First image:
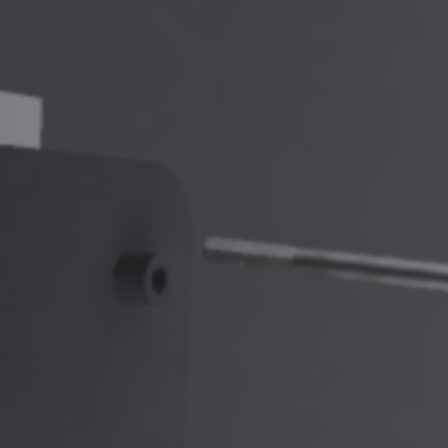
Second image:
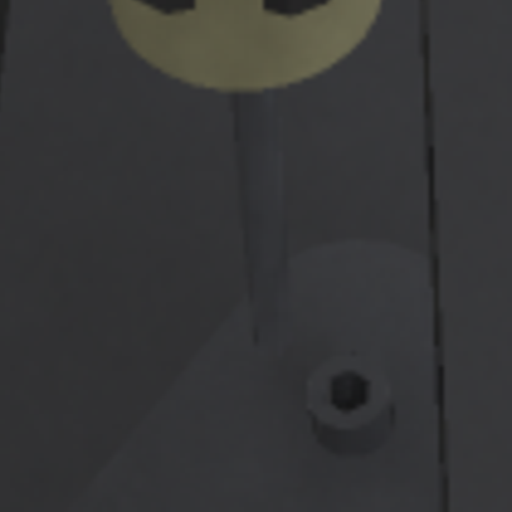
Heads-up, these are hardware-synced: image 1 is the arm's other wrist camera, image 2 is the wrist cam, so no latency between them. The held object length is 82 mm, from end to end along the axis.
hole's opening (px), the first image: (159, 279)
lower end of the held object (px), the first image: (207, 248)
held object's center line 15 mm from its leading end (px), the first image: (341, 264)
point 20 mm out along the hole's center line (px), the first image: (331, 289)
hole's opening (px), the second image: (347, 391)
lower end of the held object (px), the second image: (273, 339)
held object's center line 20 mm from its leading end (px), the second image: (259, 162)
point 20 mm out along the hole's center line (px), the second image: (311, 227)
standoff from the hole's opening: 6.6 mm
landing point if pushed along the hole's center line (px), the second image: (285, 390)
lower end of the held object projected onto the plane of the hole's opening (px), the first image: (149, 245)
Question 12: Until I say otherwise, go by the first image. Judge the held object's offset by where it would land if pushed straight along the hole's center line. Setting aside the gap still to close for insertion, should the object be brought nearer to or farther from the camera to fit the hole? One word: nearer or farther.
farther
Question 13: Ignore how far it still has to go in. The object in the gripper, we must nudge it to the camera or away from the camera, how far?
Away from the camera, 2.6 mm.
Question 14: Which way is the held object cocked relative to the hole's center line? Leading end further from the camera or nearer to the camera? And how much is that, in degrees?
nearer, 5°
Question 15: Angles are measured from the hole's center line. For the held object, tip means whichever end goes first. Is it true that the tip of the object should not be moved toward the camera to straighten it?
Yes
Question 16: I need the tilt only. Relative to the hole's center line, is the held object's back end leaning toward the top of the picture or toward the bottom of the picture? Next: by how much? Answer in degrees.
down, 3°
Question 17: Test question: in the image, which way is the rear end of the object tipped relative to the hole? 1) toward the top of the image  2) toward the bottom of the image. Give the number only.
2
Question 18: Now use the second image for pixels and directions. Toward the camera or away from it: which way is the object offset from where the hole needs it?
Away
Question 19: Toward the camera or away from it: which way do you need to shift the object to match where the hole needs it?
Toward
